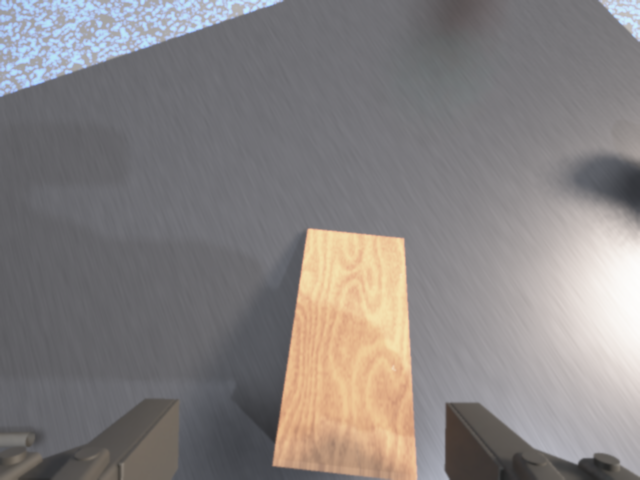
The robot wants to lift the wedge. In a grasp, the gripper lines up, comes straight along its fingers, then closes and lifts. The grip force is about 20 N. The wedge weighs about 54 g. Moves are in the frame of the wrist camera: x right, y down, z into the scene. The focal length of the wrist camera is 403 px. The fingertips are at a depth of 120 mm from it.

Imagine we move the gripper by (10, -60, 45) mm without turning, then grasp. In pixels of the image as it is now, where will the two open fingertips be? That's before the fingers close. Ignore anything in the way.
(242, 233) and (436, 237)

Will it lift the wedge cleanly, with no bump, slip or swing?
No.
